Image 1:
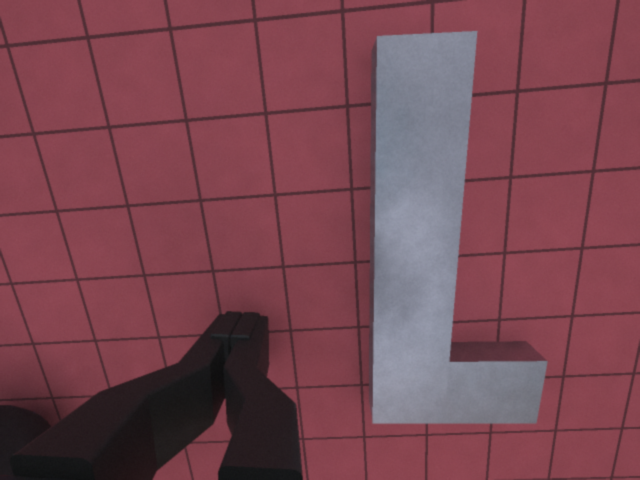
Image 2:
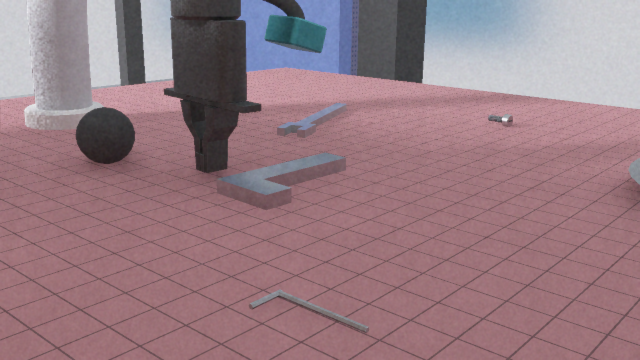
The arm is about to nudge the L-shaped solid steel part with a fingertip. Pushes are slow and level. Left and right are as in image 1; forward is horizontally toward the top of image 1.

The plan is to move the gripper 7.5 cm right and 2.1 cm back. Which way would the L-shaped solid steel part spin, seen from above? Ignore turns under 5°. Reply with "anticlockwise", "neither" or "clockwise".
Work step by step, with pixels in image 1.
The push goes from (244, 340) to (440, 392).
In image 1, it goes mostly right.
The center of mass is at (428, 283).
The push's line passes below the center of mass.
Pushing right, below the center of mass, turns it counterclockwise.
Answer: anticlockwise
